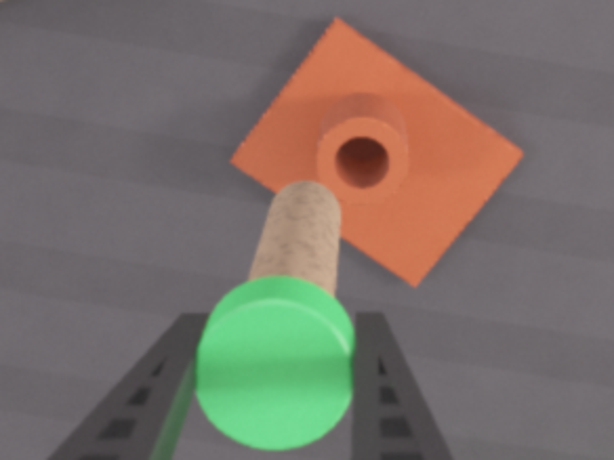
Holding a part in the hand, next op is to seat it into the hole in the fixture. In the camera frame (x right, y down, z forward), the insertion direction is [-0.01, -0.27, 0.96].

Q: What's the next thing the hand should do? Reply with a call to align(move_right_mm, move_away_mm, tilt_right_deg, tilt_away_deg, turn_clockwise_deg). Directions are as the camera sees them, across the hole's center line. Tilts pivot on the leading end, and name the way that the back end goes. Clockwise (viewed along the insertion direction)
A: align(11.6, 10.6, 0, 6, 0)

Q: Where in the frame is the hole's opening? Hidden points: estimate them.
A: [362, 162]

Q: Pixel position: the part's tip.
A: [305, 215]

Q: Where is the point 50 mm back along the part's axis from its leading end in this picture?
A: [286, 310]

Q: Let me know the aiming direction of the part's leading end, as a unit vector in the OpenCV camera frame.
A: [-0.01, -0.18, 0.98]

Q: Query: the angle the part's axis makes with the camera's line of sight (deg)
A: 17 degrees

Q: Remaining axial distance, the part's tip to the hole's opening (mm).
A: 63.5 mm

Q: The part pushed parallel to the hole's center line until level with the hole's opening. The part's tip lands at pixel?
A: [320, 119]
